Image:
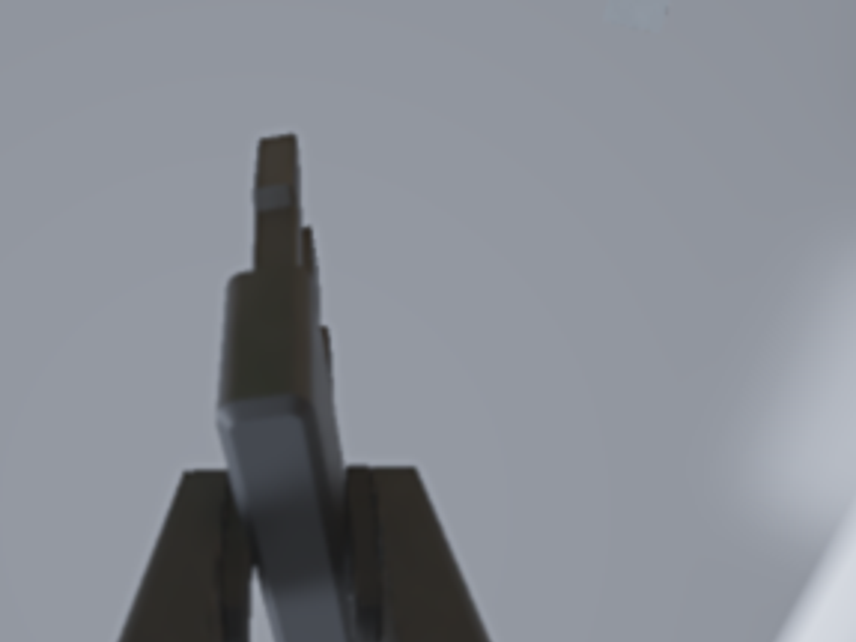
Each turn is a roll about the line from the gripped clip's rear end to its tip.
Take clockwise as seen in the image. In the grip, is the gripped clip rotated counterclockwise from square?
Yes
